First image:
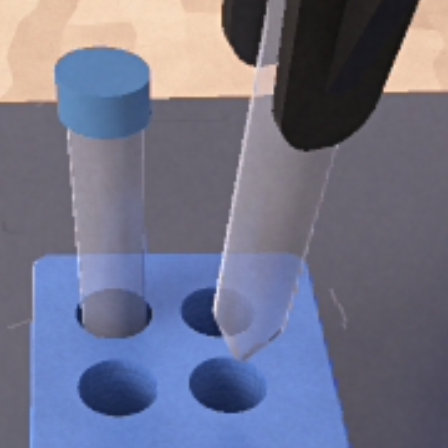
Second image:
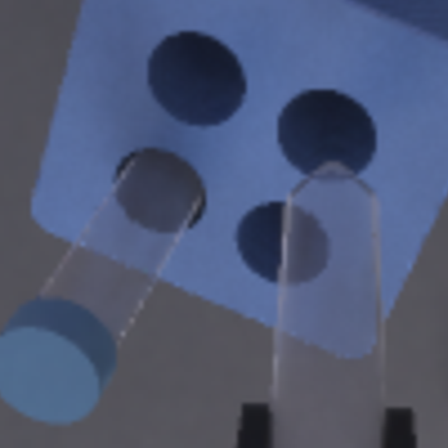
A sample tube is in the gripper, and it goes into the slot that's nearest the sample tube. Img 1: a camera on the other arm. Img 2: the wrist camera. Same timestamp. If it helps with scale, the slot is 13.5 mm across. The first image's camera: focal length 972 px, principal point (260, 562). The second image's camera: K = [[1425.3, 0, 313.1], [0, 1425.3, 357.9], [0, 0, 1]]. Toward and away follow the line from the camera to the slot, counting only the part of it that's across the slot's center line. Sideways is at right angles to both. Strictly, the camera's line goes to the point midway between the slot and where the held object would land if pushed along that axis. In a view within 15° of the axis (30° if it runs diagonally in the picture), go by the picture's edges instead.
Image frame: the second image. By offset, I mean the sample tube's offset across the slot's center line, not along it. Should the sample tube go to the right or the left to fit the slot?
It should go to the left.
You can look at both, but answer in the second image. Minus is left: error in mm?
2.6 mm
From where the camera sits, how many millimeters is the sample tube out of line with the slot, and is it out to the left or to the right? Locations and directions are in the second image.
2.6 mm, to the right
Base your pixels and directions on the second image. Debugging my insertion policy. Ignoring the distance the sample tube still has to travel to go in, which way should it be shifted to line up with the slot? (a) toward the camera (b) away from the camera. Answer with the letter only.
b
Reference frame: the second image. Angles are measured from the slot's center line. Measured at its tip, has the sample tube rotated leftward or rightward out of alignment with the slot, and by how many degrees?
Leftward, 11°
